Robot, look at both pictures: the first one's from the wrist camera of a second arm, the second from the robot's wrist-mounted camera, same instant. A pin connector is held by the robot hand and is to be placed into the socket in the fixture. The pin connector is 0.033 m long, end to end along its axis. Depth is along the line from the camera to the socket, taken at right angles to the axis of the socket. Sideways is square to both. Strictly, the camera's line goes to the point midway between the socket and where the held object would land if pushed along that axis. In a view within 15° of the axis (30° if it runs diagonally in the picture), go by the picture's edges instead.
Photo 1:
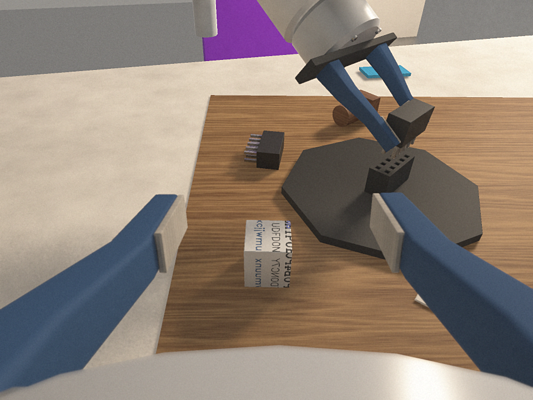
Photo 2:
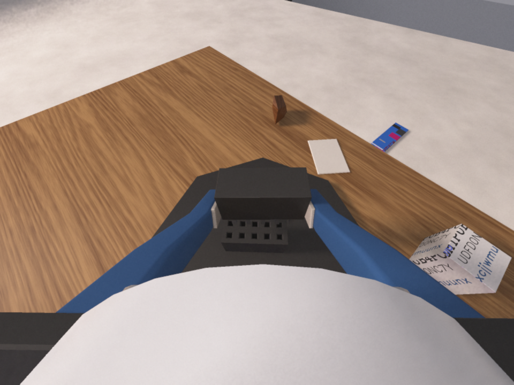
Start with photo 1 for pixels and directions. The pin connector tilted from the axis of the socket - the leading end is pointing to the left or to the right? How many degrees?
6 degrees left
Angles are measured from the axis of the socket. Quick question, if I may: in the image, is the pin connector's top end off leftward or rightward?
It is off 6° rightward.
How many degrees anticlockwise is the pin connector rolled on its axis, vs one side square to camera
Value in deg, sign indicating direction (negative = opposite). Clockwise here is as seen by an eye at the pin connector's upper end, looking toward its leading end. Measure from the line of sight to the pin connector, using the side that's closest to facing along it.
-17
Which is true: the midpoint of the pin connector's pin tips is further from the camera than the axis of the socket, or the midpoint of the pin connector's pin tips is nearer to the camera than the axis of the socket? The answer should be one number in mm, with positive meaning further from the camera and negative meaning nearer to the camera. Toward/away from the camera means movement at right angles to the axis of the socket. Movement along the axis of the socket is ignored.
-5.2
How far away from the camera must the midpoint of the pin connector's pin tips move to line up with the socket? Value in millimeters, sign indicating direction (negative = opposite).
5.2
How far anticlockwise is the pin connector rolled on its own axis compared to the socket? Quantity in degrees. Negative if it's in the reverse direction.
1
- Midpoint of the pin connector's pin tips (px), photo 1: (397, 148)
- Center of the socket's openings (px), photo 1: (392, 161)
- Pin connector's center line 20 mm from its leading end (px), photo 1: (406, 125)
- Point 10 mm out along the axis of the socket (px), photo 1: (395, 151)
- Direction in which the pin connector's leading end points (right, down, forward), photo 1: [-0.11, 0.76, 0.64]
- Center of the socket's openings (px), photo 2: (254, 229)
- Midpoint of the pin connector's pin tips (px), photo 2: (262, 216)
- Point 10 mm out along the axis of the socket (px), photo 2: (254, 224)
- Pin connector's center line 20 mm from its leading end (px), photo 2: (262, 197)
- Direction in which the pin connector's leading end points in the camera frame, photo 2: [0.03, 0.58, 0.82]
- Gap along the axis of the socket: 15.6 mm
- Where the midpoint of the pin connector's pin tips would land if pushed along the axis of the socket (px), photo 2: (261, 225)
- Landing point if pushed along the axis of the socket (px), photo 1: (393, 165)
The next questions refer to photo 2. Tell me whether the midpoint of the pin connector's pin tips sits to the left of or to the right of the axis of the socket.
Right
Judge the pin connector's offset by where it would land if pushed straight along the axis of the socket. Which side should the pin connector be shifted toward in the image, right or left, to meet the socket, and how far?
Left, 4.4 mm
